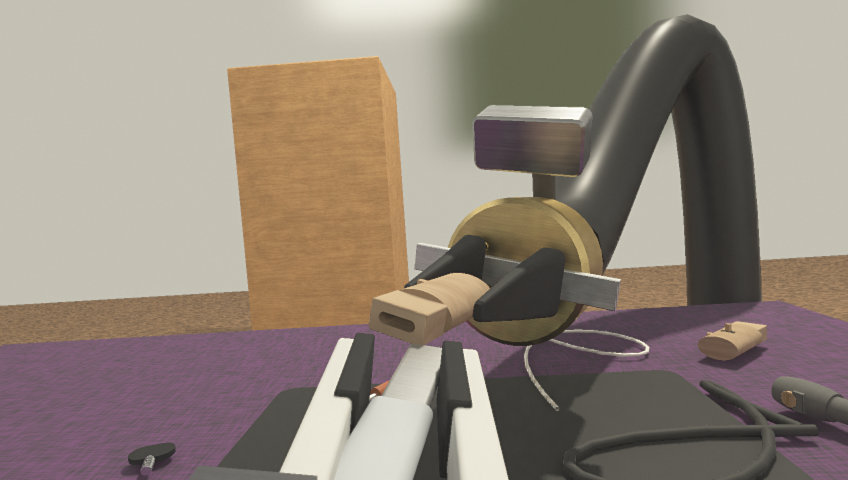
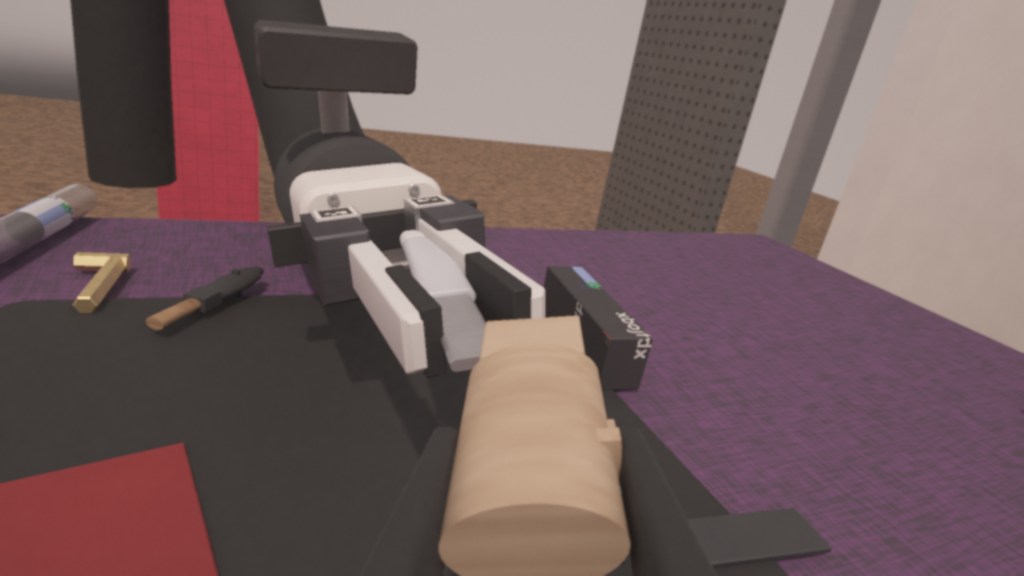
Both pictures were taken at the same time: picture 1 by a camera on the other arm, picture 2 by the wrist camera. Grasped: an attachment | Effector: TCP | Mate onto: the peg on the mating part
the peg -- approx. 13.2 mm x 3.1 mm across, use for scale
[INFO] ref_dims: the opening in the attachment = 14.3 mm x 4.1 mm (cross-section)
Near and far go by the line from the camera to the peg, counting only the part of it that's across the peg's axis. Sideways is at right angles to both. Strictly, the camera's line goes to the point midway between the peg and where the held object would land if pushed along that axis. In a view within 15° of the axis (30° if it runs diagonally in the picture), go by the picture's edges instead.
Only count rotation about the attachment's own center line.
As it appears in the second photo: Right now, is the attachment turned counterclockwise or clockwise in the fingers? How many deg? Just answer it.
4° counterclockwise
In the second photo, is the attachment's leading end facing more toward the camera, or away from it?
Away
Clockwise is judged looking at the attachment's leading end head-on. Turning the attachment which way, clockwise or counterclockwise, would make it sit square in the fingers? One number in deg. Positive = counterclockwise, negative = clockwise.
4
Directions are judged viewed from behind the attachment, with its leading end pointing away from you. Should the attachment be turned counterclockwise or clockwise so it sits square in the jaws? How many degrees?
4° clockwise
